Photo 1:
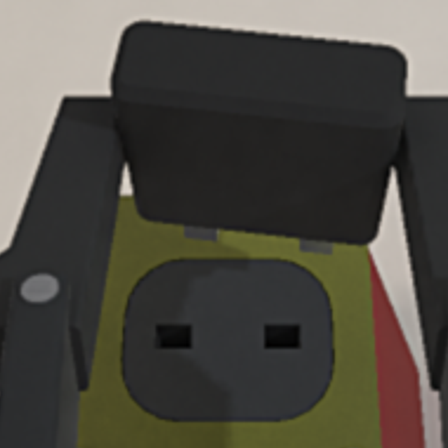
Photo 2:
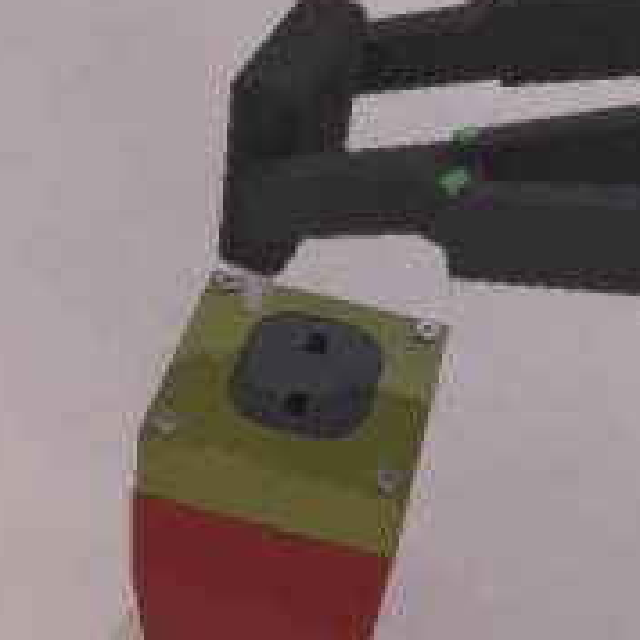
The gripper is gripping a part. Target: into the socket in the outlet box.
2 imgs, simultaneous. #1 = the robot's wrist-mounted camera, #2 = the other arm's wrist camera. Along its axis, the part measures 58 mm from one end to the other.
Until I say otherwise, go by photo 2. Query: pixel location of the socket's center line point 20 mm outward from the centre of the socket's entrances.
(317, 308)
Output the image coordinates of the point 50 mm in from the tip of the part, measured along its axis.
(298, 78)
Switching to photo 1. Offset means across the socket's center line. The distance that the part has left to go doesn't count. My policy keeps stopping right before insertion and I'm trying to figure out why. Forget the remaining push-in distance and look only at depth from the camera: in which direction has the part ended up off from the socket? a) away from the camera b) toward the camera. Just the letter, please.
a
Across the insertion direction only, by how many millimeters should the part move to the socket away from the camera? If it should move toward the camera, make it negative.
-12 mm
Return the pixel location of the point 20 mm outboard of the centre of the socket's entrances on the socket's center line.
(225, 298)
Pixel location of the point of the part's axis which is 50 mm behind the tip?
(259, 96)
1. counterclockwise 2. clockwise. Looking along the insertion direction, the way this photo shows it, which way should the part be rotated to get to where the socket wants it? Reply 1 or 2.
1
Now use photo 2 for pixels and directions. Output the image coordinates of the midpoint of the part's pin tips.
(274, 276)
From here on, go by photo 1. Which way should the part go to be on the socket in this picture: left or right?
left
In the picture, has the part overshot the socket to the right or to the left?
It has overshot to the right.
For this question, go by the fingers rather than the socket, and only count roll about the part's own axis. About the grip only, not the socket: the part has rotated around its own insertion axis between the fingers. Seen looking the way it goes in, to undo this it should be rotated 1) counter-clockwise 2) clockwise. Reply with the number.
1
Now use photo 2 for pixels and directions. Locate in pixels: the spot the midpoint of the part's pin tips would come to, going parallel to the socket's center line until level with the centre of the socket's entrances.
(266, 343)
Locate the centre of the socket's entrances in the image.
(307, 372)
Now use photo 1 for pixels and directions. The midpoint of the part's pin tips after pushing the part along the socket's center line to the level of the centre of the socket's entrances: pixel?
(259, 280)
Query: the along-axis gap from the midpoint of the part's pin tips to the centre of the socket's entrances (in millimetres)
21 mm
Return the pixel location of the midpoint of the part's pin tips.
(259, 238)
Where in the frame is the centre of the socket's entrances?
(228, 336)
